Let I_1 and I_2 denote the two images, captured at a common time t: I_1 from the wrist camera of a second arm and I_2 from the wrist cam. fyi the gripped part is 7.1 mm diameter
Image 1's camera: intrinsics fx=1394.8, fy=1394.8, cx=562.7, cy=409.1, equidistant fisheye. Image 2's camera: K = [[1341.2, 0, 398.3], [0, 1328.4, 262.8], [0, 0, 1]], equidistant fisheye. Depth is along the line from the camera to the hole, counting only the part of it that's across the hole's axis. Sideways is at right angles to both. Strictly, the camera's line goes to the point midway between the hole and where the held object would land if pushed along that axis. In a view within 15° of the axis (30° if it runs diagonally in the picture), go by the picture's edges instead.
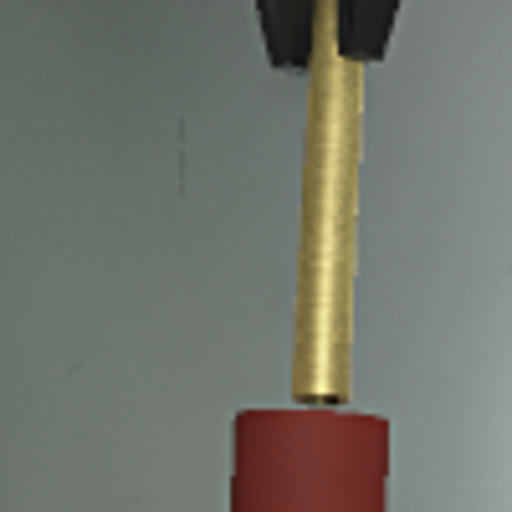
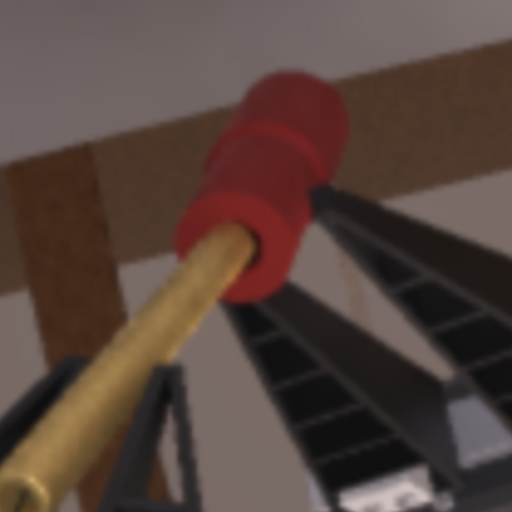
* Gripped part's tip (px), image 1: (320, 400)
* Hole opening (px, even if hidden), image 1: (311, 418)
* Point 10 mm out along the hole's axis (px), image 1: (315, 334)
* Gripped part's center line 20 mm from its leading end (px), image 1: (327, 241)
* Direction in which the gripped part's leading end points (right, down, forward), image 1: [0.00, 0.97, -0.23]
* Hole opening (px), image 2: (234, 247)
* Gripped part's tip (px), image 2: (229, 244)
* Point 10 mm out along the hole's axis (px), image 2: (220, 276)
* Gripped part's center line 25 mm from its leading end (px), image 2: (177, 306)
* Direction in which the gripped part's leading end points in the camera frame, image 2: [0.16, -0.34, 0.93]
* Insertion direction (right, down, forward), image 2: [0.09, -0.43, 0.90]
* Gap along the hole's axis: 2.3 mm
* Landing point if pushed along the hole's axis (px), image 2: (232, 237)
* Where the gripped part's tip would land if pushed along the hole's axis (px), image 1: (319, 419)
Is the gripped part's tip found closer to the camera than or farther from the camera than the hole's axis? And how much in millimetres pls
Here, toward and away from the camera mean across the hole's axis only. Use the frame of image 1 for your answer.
1.4 mm farther
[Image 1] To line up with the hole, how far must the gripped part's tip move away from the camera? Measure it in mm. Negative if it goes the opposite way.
-1.4
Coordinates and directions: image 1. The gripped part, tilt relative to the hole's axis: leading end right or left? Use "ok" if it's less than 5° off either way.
ok
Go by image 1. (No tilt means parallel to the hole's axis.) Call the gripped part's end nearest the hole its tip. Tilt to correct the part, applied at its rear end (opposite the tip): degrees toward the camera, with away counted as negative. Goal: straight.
7°
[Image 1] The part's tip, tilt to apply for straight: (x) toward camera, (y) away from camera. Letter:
y
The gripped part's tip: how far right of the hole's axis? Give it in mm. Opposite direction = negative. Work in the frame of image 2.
-0.8
